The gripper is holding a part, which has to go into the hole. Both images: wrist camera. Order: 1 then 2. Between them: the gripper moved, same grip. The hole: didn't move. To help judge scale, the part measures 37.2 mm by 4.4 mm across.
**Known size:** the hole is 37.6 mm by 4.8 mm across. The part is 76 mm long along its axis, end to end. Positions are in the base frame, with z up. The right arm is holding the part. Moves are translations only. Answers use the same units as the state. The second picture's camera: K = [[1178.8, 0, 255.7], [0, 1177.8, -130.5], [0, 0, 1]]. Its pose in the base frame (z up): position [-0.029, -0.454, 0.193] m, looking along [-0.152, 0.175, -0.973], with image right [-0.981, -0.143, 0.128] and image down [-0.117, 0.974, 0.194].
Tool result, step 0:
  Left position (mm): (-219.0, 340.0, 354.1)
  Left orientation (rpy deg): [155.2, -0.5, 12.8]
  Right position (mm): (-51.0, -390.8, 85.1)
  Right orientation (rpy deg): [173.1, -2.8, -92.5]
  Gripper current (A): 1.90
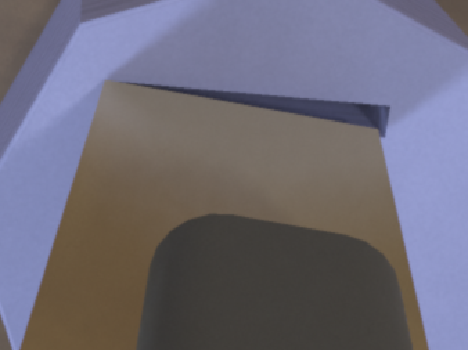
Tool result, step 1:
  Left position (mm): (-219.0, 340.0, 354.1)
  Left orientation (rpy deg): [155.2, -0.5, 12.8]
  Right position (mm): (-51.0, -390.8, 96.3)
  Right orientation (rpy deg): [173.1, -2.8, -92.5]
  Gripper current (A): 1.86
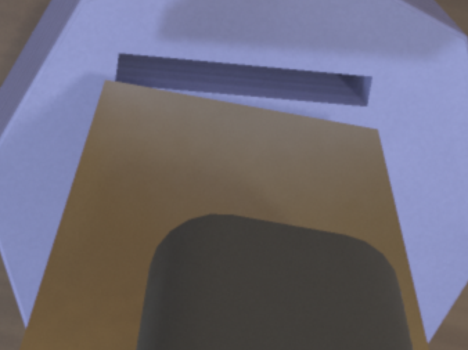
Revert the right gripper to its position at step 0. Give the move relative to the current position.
(0.0, 0.0, -11.2)
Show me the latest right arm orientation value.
[173.1, -2.8, -92.5]
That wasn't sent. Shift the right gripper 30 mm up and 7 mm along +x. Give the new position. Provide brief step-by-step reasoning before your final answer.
Now at (-51.0, -390.8, 96.3)
Move by (7.0, 0.0, 30.0)
x: -51.0 + 7.0 = -44.0
y: -390.8 + 0.0 = -390.8
z: 96.3 + 30.0 = 126.3
Answer: (-44.0, -390.8, 126.3)
